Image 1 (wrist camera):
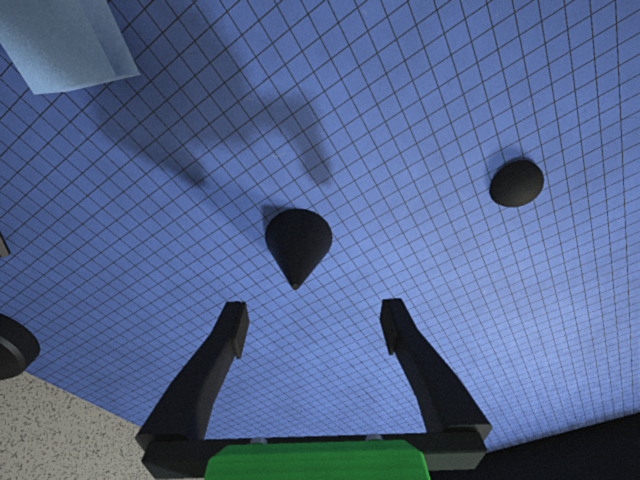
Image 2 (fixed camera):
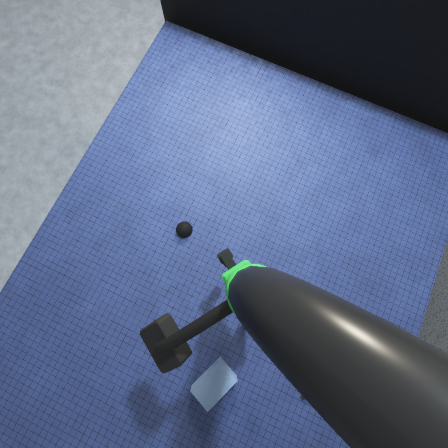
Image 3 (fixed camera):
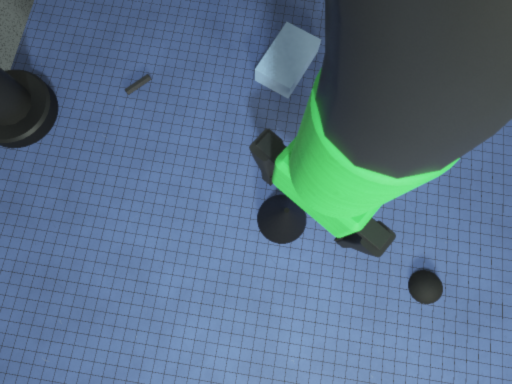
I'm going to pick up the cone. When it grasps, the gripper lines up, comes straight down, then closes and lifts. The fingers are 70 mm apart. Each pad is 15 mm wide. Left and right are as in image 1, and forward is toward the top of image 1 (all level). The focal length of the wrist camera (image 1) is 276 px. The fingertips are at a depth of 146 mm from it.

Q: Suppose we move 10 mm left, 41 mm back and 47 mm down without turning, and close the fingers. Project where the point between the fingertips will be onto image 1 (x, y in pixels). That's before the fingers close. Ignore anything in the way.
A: (301, 303)

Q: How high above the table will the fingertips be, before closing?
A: 40 mm

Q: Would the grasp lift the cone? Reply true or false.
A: false
